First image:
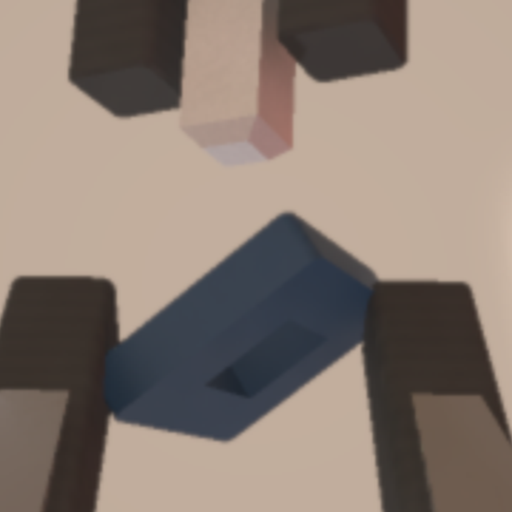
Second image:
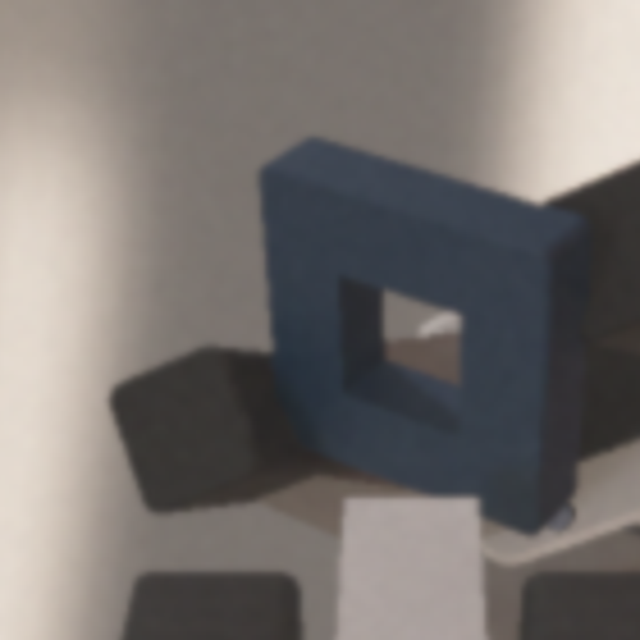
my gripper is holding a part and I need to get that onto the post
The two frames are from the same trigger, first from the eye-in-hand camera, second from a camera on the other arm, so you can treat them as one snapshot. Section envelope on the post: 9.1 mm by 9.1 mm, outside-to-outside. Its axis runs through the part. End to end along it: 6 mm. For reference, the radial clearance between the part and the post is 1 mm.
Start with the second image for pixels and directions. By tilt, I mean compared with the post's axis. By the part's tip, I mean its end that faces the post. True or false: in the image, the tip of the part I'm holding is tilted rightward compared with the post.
False
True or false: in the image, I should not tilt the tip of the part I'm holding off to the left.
True
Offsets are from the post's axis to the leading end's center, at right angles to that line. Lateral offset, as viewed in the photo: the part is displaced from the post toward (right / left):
Left
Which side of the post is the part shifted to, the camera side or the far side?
The camera side, 5 mm.
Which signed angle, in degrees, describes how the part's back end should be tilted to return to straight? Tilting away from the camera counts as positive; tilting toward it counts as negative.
+4.2°
